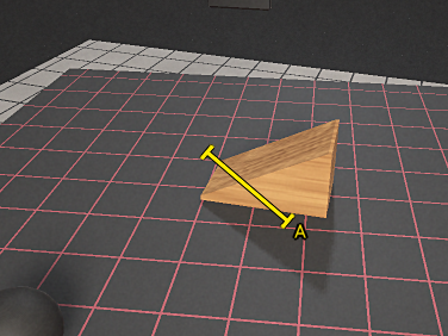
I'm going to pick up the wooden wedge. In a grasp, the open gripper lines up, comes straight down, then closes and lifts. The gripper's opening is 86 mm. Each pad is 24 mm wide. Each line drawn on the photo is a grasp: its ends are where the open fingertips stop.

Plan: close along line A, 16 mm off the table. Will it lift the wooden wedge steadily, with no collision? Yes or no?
No
